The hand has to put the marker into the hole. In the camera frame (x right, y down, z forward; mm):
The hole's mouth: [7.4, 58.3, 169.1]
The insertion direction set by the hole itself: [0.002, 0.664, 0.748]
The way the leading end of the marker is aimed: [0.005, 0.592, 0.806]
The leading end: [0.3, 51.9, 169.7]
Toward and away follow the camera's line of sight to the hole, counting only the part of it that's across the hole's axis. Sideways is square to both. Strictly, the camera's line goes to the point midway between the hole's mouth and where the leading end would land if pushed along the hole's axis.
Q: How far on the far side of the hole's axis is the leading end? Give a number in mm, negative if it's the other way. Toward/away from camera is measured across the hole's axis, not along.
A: 4.8

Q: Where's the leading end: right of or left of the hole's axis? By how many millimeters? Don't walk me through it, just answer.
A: Left, 7.4 mm

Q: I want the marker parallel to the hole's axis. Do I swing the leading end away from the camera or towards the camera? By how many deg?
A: Towards, 5 degrees
